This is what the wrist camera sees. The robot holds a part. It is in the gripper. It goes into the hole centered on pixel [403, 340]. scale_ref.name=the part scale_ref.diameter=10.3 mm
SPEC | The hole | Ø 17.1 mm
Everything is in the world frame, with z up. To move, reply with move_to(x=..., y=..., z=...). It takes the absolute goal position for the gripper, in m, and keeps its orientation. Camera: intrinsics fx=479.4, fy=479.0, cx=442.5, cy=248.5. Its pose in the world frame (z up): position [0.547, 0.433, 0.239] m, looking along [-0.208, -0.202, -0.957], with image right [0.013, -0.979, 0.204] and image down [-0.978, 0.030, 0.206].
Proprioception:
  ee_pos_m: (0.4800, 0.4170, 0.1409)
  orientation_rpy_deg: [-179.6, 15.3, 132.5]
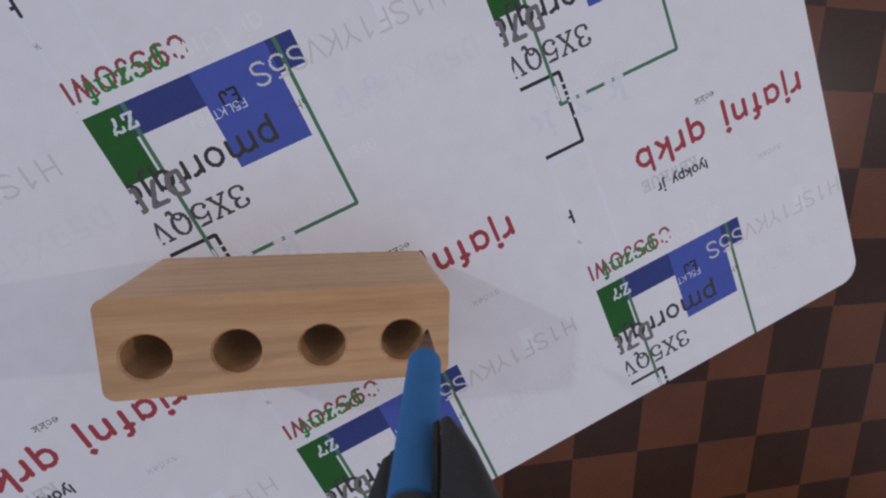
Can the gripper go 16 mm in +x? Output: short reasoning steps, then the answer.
Now at (0.4800, 0.4170, 0.1409)
Move by (0.0160, 0.0000, 0.0000)
x: 0.4800 + 0.0160 = 0.4960
y: 0.4170 + 0.0000 = 0.4170
z: 0.1409 + 0.0000 = 0.1409
So: move_to(x=0.4960, y=0.4170, z=0.1409)

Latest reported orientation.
[-179.6, 15.3, 132.5]
